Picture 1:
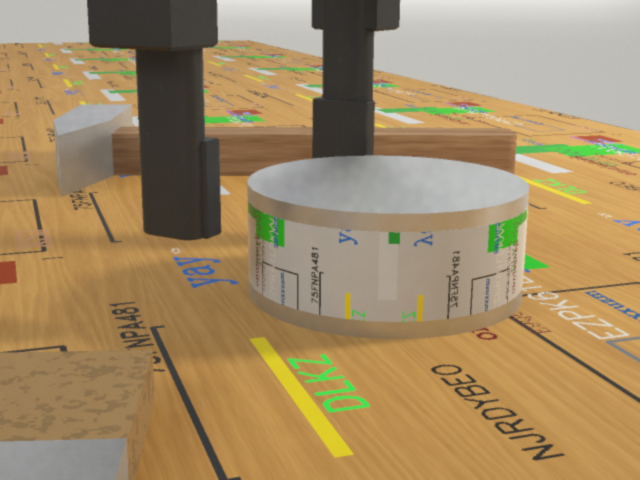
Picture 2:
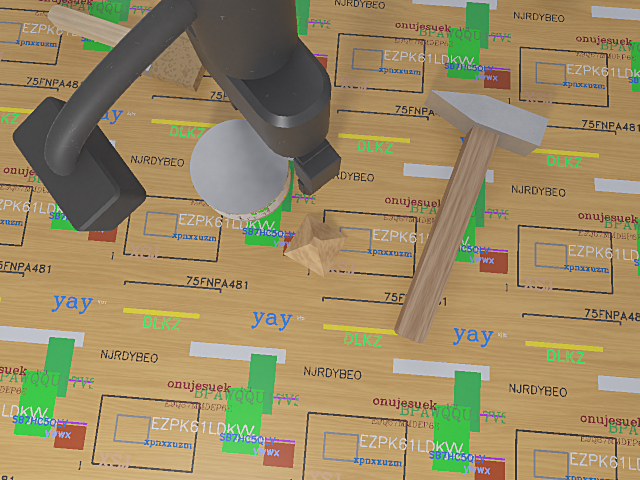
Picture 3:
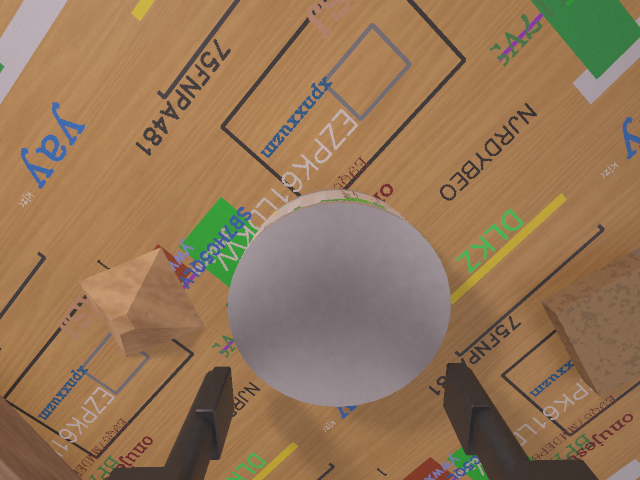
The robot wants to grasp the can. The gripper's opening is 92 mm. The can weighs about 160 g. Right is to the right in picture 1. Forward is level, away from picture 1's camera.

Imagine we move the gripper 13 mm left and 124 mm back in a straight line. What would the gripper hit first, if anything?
The can
